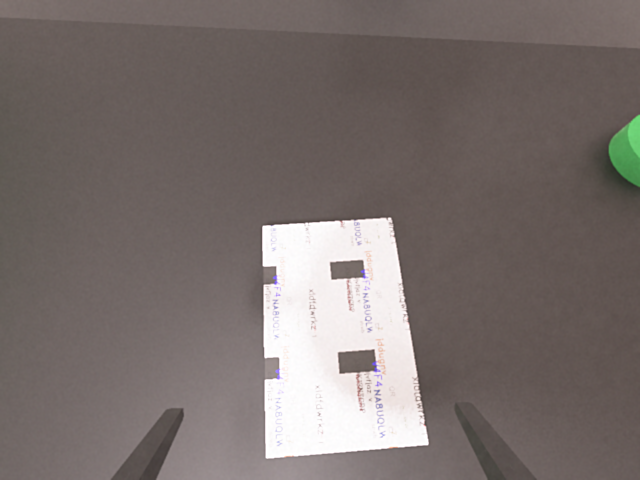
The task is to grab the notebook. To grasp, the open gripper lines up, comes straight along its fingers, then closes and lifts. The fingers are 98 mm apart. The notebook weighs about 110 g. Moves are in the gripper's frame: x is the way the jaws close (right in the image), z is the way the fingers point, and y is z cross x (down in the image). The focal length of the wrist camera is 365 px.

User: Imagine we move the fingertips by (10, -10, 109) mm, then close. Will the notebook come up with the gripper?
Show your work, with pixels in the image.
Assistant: Open fingertips: (256, 283) and (407, 280)
Their height above the table: 7 mm
Way in: clear.
The fingers overlap it by 7 mm from their tips.
Width at the pads: 87 mm
Once gripped, the pads press on it head-on.
Weight: about 110 g
Center of mass: (336, 325)
The pads can hold that.
Answer: Yes

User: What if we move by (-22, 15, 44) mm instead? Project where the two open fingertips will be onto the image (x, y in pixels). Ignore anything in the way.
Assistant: (171, 378) and (373, 374)

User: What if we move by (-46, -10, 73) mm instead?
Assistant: (145, 307) and (323, 304)

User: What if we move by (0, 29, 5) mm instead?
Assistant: (195, 467) and (445, 461)

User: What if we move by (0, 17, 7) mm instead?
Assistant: (194, 437) and (444, 432)
